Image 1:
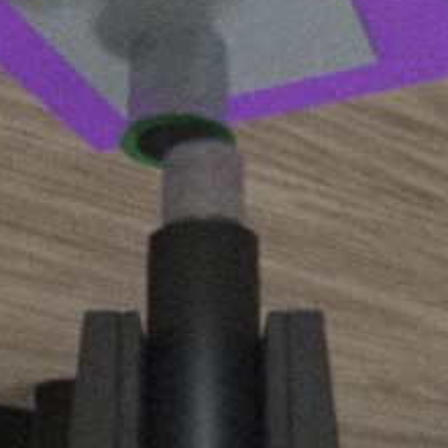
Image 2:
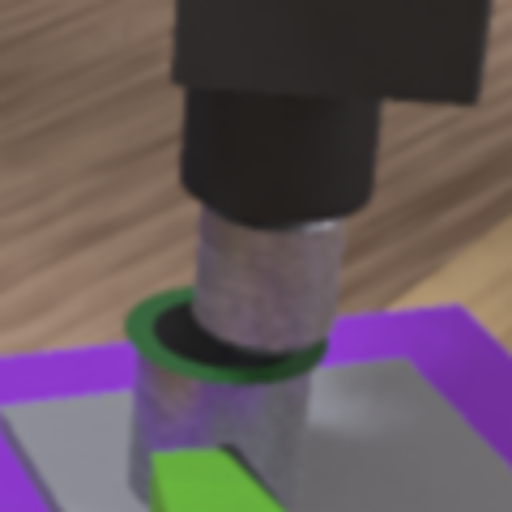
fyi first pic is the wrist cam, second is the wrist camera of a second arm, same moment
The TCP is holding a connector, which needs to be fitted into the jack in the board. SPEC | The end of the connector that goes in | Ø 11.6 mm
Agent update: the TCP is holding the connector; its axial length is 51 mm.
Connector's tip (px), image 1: (203, 150)
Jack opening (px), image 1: (178, 143)
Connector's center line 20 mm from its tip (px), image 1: (203, 283)
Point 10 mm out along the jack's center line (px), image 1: (177, 207)
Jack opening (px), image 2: (225, 333)
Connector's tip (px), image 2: (261, 332)
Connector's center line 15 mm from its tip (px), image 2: (276, 170)
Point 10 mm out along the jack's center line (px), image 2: (234, 229)
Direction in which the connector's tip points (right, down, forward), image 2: [0.02, 0.92, 0.38]
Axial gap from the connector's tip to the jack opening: 2 mm
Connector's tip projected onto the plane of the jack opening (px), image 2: (259, 358)
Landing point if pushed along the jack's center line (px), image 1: (203, 134)
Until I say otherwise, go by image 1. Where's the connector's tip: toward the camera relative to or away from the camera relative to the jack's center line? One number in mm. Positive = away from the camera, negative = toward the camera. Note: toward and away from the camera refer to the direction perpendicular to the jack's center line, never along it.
-3
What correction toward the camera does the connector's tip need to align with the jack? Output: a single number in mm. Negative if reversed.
-3
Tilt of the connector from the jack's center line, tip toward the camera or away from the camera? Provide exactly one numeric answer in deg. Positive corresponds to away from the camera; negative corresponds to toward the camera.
0
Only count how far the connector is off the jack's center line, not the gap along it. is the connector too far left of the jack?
no
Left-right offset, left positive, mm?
-4 mm
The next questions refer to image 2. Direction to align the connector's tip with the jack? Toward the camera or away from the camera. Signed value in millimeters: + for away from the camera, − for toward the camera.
4
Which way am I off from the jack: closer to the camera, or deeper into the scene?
Closer to the camera.
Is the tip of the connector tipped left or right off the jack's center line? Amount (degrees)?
0 degrees
